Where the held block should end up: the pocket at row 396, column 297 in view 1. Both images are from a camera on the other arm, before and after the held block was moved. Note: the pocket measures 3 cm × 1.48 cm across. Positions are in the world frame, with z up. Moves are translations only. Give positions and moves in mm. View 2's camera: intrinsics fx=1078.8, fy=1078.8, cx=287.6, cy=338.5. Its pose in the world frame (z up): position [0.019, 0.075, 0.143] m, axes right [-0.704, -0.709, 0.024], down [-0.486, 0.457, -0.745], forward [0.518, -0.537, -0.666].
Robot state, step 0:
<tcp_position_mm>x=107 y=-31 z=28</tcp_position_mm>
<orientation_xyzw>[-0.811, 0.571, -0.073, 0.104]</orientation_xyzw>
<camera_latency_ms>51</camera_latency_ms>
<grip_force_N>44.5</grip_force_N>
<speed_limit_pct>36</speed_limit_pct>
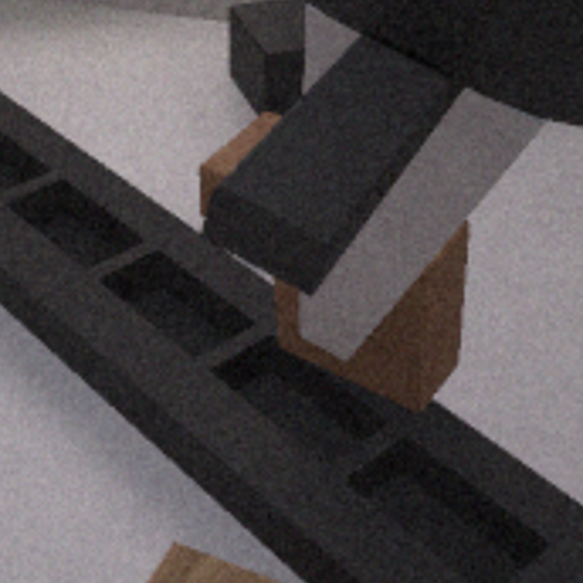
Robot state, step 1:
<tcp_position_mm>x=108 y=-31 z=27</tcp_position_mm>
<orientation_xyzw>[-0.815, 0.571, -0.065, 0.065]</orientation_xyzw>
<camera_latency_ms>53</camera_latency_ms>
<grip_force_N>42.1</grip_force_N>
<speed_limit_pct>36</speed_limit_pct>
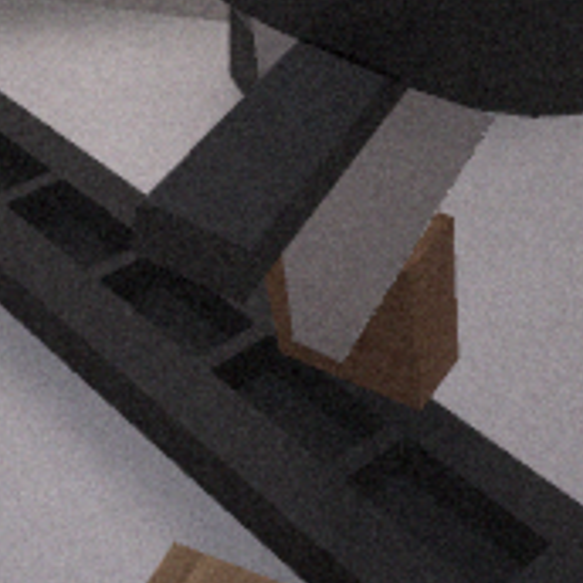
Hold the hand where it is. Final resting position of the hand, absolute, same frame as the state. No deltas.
x=108 y=-31 z=27
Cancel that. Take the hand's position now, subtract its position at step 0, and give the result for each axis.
x=1 y=0 z=-1
